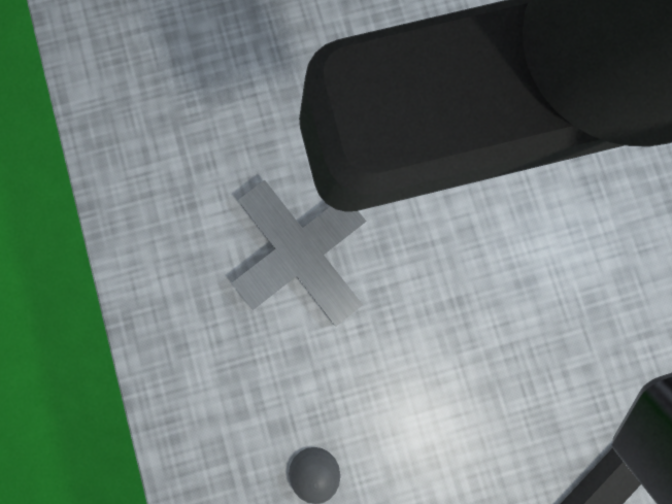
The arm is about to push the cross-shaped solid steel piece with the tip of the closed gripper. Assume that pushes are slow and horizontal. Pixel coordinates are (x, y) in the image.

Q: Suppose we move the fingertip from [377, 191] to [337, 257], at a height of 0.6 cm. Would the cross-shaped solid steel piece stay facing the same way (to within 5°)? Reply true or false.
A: false
